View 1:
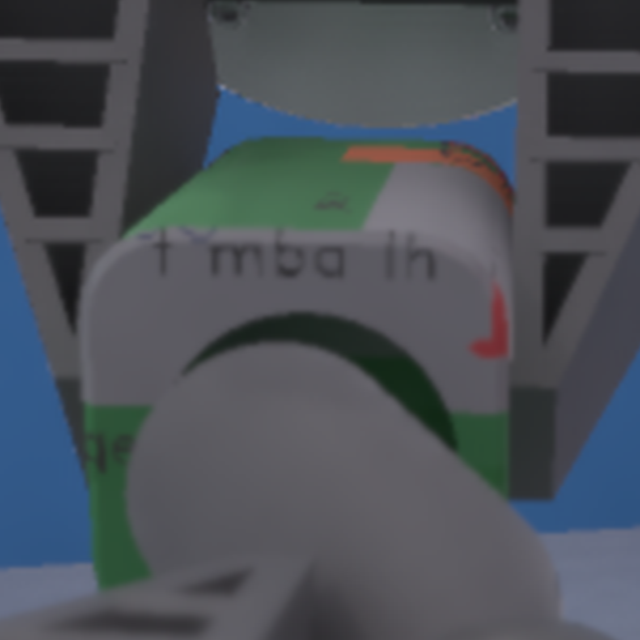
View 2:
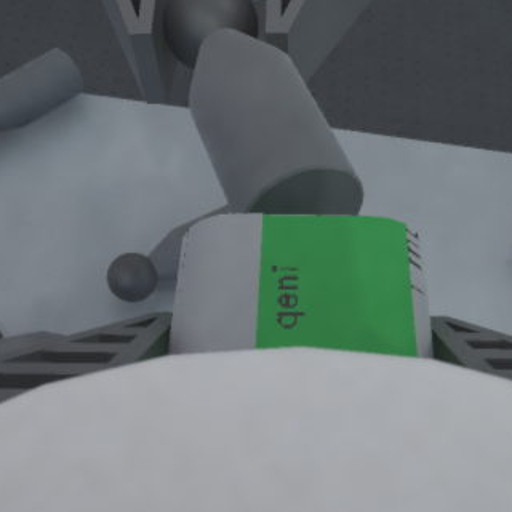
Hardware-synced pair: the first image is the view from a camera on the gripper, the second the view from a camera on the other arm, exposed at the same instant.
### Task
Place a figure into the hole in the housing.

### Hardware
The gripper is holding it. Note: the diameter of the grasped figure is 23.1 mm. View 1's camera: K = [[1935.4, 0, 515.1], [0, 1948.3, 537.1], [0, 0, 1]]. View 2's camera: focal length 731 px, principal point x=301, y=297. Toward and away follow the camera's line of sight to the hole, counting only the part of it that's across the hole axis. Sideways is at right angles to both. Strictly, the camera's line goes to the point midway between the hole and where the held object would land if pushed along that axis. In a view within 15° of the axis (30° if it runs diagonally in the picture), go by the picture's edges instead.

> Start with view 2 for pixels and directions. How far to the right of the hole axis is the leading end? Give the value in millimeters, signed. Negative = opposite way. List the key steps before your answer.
Leading end at x=304, y=216, hole at x=295, y=289
Gap along the axis ≈ 14.1 mm
Pushed straight in, it lands at x=303, y=281
Its miss has a component of 8.1 px right
Scale that way ≈ 6.0 px/mm
Offset = 8.1 / 6.0 = 1.3 mm
Final answer: 1.3
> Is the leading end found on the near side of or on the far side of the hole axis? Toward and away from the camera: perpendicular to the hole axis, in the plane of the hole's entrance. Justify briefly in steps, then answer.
View 2: leading end at x=304, y=216, hole at x=295, y=289
View 1: leading end at x=269, y=483, hole at x=307, y=461
Let g be the gap along the axis, d the offset away from view 2's camera, and s the offset to the right in view 2
s ≈ 1.4 mm
In view 2 it looks 12.9 mm out along the axis: 0.82 g - 0.57 d = 12.9
In view 1 it looks 2.7 mm out along the axis: 0.3 g + 0.88 d + 0.36 s = 2.7
Solving: g = 14.1 mm, d = -2.3 mm
Final answer: near side
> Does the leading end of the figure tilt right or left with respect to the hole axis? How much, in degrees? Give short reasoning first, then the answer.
Leading end at x=304, y=216
50 mm back along its center line: x=223, y=50
If it were straight, that would be at x=306, y=38
The difference has a component of 83.3 px left
At about 4.67 px/mm, that's 83.3 / 4.67 = 17.8 mm
Its tail end leans asin(17.8 / 50) = 21° that way, so its leading end points right
Final answer: right, 21 degrees
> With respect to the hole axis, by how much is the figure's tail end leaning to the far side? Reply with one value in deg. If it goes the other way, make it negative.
1
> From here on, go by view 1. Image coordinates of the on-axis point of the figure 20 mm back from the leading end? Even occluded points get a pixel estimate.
x=335, y=567
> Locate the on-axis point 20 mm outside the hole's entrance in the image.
x=277, y=534
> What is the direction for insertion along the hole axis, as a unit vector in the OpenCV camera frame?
[0.01, -0.32, 0.95]
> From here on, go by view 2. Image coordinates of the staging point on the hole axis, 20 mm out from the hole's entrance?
x=297, y=199
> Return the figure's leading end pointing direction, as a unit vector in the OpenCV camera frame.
[0.35, 0.77, -0.54]
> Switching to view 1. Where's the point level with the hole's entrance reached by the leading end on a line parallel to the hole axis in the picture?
x=291, y=435
